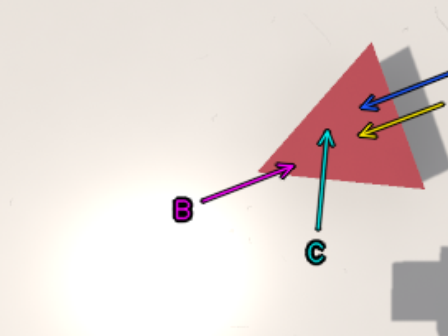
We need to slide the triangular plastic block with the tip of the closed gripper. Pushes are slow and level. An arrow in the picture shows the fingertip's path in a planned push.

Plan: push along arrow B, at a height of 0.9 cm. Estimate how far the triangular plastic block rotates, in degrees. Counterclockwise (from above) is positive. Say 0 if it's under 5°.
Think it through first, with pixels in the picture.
The push goes from (202, 201) to (292, 166).
In the picture, it goes mostly right.
The center of mass is at (350, 140).
The push's line passes through the center of mass.
Pushing right, through the center of mass, slides it with almost no turn.
Answer: 0
